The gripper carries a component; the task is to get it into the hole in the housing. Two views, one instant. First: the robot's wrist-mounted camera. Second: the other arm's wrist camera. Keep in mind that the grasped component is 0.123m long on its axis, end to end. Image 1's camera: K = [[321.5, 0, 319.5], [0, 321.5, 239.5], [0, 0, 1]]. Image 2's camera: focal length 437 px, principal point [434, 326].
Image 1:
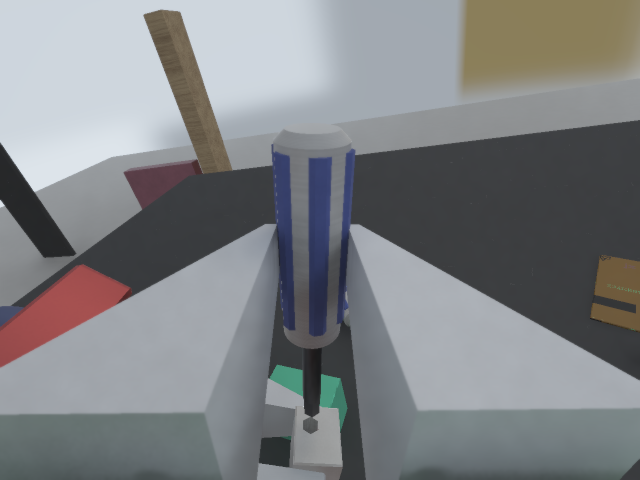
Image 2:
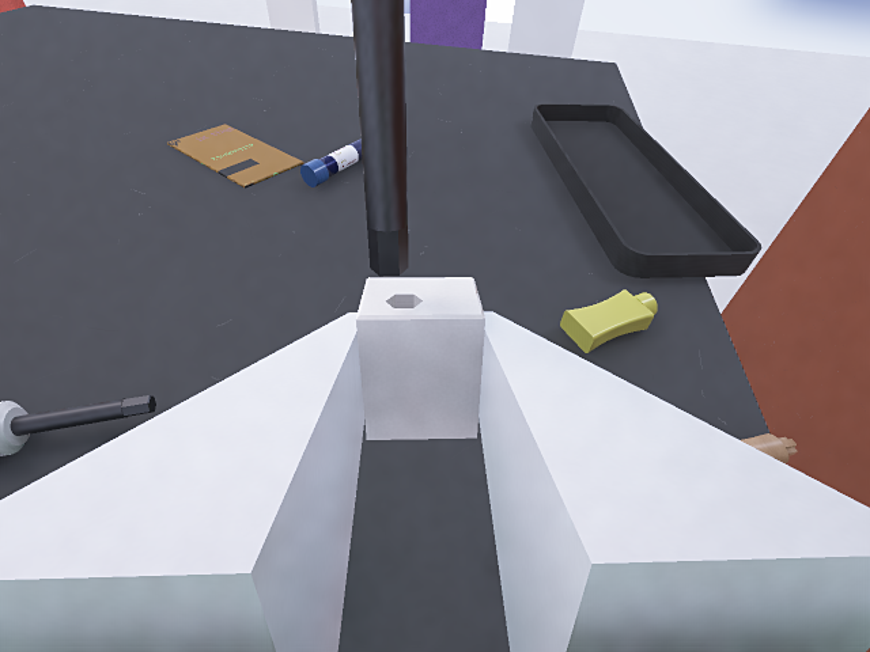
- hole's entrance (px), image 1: [310, 425]
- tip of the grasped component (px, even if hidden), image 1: [311, 409]
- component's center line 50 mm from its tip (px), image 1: [311, 329]
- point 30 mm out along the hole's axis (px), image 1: [318, 382]
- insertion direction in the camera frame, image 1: [-0.12, 0.87, 0.48]
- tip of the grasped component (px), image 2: [389, 270]
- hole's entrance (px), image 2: [404, 301]
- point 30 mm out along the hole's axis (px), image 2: [399, 150]
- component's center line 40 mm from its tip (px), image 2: [379, 35]
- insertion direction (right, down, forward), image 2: [-0.01, 0.88, 0.48]
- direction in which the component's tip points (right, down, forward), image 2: [-0.02, 0.82, 0.57]
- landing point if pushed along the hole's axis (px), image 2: [391, 301]
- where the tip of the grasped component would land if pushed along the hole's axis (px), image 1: [310, 419]
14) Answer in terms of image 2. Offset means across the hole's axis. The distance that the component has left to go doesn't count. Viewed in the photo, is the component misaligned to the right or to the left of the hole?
Left
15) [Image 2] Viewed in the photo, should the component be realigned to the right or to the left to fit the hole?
Right
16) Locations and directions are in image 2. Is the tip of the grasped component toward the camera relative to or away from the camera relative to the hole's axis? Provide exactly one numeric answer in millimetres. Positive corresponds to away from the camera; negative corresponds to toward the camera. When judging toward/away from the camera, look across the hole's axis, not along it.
0
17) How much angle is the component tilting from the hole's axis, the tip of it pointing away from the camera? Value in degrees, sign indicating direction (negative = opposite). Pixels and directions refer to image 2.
+6
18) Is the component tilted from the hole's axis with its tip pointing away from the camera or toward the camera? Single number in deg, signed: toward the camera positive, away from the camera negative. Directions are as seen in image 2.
-6
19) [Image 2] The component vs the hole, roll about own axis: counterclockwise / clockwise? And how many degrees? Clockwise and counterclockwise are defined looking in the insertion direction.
counterclockwise, 3 deg
